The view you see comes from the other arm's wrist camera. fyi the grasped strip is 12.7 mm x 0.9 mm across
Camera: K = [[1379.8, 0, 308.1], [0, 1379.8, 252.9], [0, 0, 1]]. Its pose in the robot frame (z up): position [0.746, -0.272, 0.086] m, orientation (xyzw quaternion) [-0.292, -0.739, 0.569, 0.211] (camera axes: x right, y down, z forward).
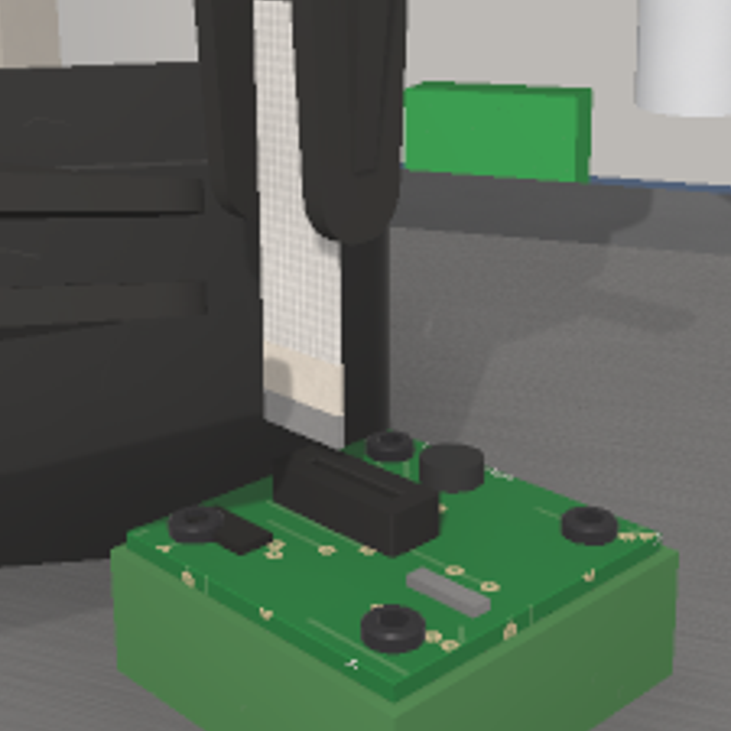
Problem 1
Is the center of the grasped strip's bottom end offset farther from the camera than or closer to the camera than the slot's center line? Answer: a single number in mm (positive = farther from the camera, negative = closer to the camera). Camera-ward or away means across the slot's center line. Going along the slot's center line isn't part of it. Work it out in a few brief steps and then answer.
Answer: Leading end at (303, 433), slot at (353, 476)
Gap along the axis ≈ 1.7 mm
Pushed straight in, it lands at (303, 446)
Its miss has a component of 31.0 px farther from the camera
Scale that way ≈ 3.61 px/mm
Offset = 31.0 / 3.61 = 8.6 mm
So: 8.6

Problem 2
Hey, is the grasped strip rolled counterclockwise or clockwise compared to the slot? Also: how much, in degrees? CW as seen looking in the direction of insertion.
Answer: 0°

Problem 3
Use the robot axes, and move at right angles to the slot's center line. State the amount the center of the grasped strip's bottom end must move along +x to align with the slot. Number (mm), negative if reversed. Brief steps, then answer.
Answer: Move right ≈ 5.6 mm, along [-0.74, 0.68, 0.00]
Move farther from the camera ≈ -8.6 mm, along [-0.68, -0.74, 0.00]
x: 5.6 × -0.74 + -8.6 × -0.68 = 1.7 mm
So: 1.7

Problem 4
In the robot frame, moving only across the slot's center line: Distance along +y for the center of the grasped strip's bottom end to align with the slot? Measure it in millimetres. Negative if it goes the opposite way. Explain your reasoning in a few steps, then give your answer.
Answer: Move right ≈ 5.6 mm, along [-0.74, 0.68, 0.00]
Move farther from the camera ≈ -8.6 mm, along [-0.68, -0.74, 0.00]
y: 5.6 × 0.68 + -8.6 × -0.74 = 10.2 mm
So: 10.2

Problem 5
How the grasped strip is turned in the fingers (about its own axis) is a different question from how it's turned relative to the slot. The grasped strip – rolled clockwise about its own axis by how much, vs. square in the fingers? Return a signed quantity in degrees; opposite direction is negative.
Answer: 0

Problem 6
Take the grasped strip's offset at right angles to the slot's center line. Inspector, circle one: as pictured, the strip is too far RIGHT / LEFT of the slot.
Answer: Left

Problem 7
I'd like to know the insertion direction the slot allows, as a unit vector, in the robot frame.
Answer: [0.00, 0.00, -1.00]

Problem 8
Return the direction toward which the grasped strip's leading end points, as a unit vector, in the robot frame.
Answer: [0.00, 0.00, -1.00]

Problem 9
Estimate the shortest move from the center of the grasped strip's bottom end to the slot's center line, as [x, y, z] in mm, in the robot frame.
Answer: [1.7, 10.1, 0.0]
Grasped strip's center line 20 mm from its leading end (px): (299, 267)
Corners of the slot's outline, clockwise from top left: (308, 460), (317, 457), (401, 492), (391, 497)
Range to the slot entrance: 15.4 cm
